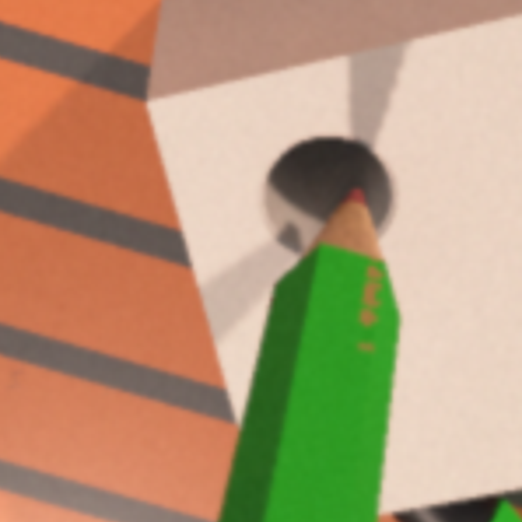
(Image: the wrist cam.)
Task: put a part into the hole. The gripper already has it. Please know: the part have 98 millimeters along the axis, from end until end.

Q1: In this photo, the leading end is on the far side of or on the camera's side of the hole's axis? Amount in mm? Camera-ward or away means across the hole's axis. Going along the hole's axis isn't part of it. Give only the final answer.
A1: Camera's side, 0.7 mm
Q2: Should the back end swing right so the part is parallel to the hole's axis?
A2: Yes
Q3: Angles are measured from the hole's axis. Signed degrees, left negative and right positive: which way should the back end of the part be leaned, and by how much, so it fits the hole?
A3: +6°
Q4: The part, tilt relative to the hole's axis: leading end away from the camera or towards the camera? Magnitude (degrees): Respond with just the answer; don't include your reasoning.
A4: Away, 1°
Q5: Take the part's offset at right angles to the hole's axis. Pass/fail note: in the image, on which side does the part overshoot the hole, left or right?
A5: Right
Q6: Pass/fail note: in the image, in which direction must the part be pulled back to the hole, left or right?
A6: Left
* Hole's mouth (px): (327, 197)
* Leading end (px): (356, 193)
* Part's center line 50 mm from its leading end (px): (303, 494)
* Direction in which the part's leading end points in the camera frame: [0.20, -0.43, 0.88]
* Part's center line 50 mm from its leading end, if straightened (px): (379, 501)
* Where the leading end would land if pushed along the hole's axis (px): (356, 188)
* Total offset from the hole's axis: 2.6 mm
